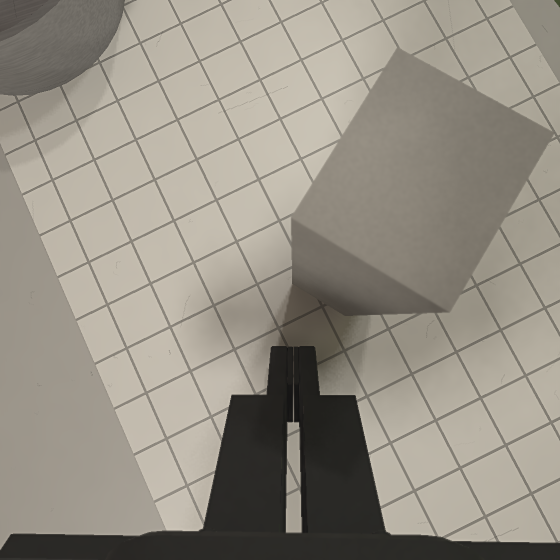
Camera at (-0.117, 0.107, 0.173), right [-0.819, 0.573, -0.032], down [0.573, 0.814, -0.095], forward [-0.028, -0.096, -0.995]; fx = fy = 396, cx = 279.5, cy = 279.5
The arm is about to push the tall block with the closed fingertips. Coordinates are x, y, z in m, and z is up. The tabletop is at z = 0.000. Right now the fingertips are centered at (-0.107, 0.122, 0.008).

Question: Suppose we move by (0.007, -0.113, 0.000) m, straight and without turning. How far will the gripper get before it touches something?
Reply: About 0.061 m

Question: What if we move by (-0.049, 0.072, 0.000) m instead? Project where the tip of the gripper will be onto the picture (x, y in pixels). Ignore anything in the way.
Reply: (497, 444)
